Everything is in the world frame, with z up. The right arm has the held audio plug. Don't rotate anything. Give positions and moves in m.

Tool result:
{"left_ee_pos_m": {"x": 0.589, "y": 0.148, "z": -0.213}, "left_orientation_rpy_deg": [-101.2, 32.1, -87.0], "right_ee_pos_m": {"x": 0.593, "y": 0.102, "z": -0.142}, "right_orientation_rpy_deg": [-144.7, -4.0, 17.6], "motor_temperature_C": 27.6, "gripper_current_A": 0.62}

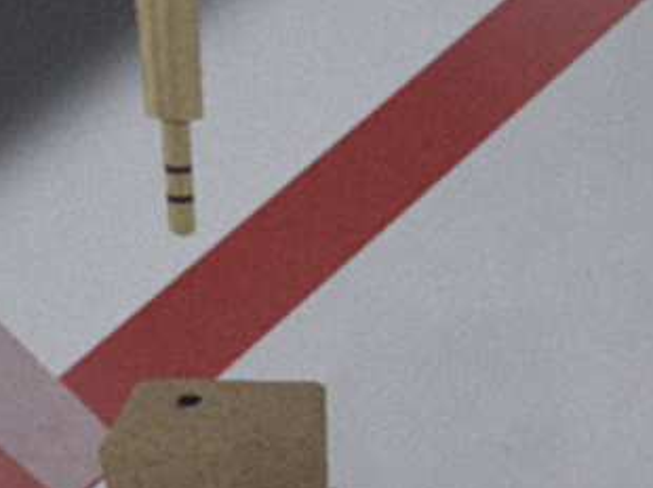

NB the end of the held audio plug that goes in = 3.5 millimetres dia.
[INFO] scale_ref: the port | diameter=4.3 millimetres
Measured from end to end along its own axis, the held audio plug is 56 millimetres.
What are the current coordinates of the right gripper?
{"x": 0.593, "y": 0.102, "z": -0.142}
